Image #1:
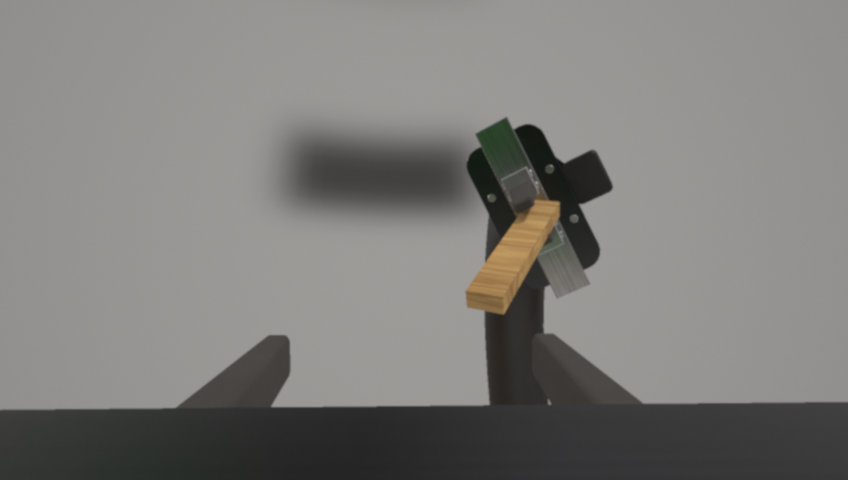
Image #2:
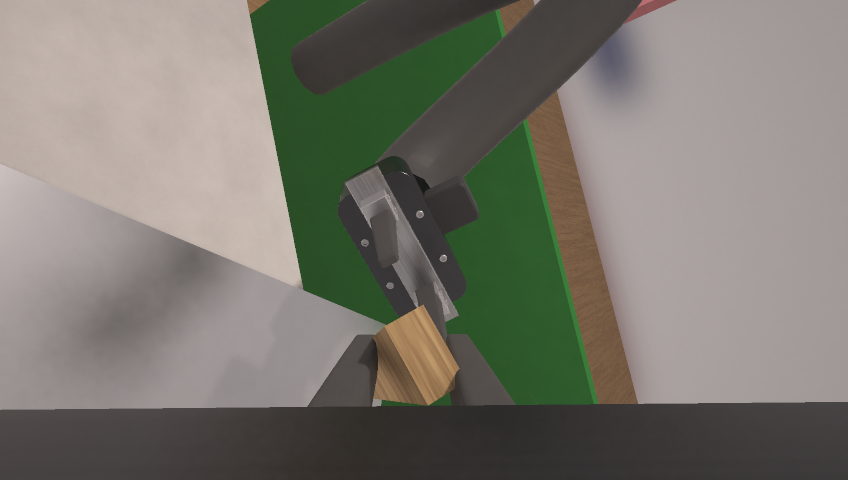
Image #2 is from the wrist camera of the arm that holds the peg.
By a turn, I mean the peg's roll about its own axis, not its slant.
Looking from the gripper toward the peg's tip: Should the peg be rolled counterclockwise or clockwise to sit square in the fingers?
Clockwise
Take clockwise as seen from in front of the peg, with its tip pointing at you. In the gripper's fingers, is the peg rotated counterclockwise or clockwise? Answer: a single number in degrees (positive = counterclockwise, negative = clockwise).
-30
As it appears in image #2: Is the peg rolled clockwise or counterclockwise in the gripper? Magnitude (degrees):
Counterclockwise, 30°
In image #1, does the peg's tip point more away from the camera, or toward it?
Toward
